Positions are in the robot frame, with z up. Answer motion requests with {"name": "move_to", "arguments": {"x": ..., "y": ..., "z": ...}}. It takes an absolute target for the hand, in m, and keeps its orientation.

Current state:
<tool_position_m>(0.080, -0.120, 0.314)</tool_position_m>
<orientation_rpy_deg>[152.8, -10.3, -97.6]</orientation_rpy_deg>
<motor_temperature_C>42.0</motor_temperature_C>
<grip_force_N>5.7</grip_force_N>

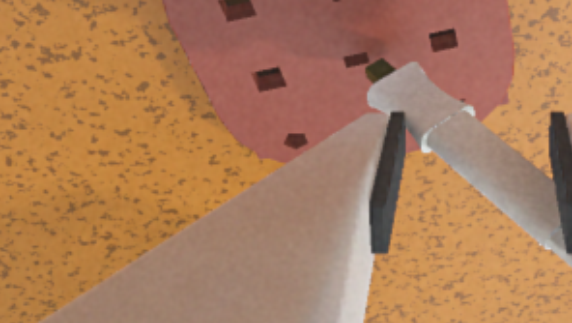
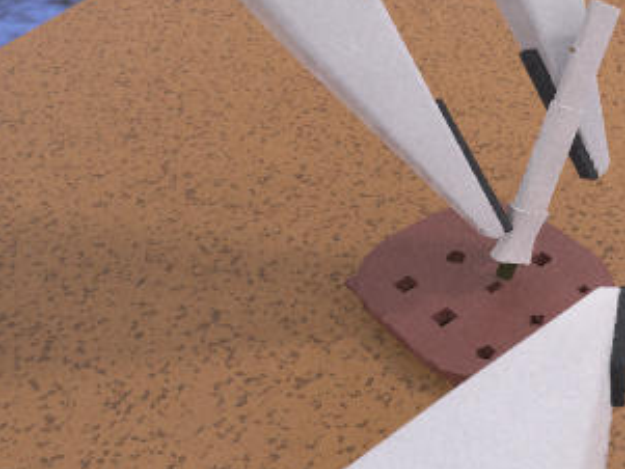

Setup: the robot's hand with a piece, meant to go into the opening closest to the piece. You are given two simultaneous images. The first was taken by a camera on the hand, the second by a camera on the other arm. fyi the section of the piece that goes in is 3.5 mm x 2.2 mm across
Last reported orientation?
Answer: [152.8, -10.3, -97.6]
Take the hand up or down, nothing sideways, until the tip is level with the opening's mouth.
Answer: {"name": "move_to", "arguments": {"x": 0.080, "y": -0.120, "z": 0.312}}
